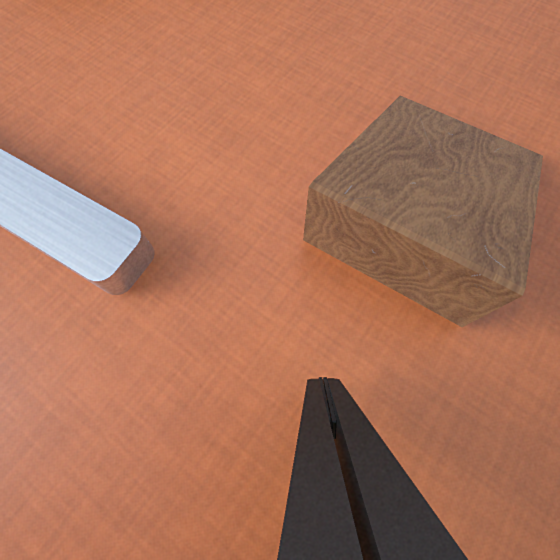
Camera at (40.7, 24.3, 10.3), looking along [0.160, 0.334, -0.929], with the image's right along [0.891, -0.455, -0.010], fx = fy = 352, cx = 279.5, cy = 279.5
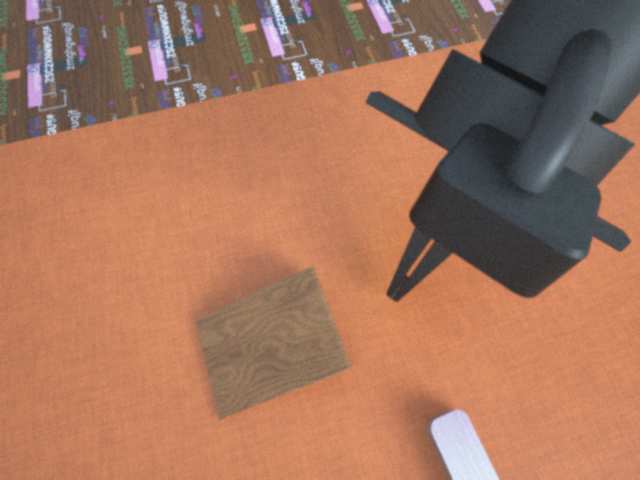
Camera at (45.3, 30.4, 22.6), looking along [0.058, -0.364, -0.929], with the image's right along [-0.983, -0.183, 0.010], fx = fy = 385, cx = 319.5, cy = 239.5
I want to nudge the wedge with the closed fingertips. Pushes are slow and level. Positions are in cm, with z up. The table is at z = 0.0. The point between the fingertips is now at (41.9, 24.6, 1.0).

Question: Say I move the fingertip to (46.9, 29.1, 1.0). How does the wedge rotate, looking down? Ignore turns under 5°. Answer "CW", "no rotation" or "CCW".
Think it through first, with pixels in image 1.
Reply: The push goes from (322, 384) to (389, 181).
In image 1, it goes mostly up.
The center of mass is at (424, 203).
The push's line passes left of the center of mass.
Pushing up, left of the center of mass, turns it clockwise.
Answer: CW

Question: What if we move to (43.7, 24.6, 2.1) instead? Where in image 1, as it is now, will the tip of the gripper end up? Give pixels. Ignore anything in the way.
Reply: (392, 344)

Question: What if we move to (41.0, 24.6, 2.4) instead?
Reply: (290, 399)
